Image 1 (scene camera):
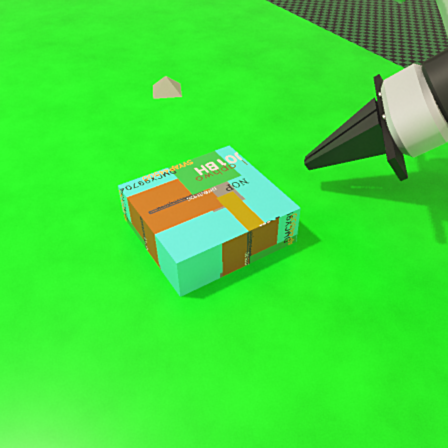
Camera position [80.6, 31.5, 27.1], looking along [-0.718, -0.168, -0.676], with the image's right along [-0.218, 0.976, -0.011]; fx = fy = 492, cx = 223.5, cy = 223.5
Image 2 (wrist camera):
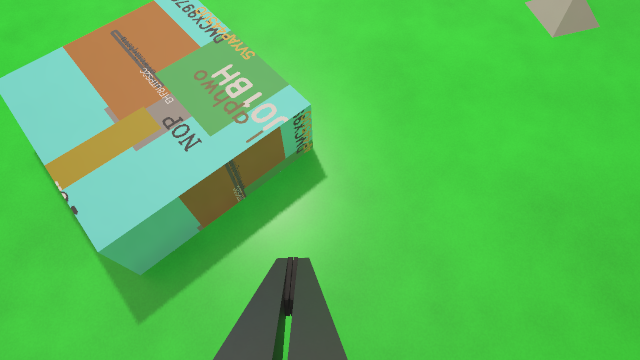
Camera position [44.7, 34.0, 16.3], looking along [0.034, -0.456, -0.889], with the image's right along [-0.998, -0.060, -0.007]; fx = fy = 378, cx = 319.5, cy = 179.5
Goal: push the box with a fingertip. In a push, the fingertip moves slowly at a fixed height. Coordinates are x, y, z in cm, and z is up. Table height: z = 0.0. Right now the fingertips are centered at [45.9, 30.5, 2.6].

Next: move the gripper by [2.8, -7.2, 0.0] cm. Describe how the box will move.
It slides, and turns counterclockwise by about 20° (seen from above).

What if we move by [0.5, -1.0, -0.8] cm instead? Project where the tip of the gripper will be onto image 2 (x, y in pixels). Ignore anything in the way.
[284, 244]

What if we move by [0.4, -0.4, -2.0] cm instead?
[289, 268]

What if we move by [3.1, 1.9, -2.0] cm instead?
[214, 322]
